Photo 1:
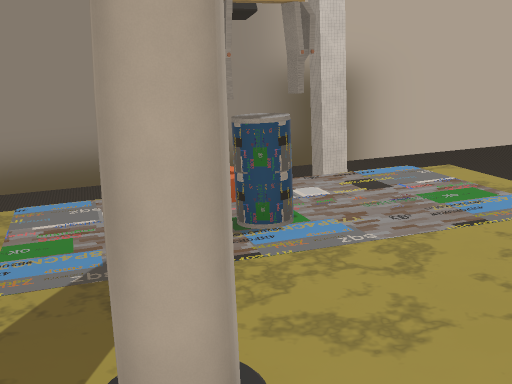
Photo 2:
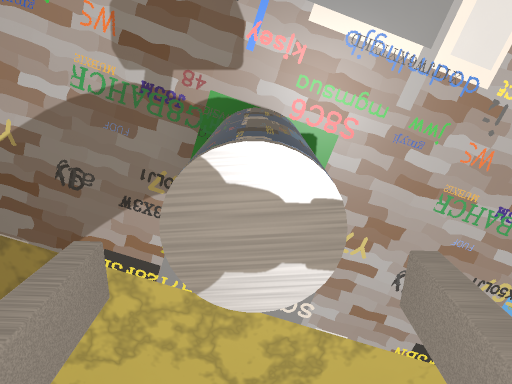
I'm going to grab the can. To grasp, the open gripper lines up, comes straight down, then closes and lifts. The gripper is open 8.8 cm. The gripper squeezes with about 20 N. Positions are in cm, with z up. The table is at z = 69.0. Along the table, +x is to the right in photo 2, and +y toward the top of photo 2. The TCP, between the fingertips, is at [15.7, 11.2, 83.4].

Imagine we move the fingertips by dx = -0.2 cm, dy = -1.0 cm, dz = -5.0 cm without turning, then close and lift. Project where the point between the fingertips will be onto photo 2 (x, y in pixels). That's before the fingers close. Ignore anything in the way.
[252, 232]

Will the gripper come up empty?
No

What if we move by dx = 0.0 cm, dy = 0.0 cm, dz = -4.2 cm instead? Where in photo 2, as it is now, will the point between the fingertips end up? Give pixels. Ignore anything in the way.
[256, 218]

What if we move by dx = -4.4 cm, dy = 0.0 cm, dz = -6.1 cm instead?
[163, 202]
